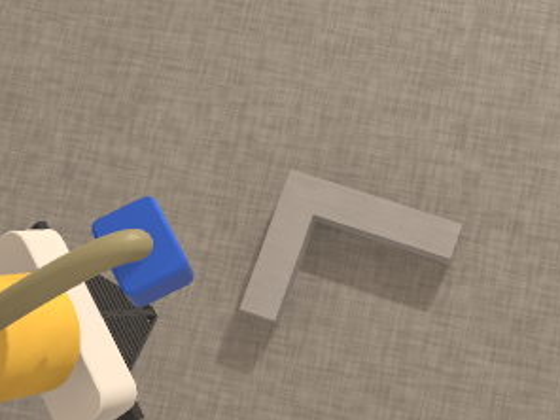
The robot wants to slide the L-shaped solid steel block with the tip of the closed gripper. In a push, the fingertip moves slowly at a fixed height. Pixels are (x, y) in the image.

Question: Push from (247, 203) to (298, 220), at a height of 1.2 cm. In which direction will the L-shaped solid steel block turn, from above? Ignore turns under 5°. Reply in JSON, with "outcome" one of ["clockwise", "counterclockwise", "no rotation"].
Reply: {"outcome": "no rotation"}

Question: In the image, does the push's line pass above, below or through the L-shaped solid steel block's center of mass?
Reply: Through it

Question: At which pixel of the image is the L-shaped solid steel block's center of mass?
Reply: (335, 235)

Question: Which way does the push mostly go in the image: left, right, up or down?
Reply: right
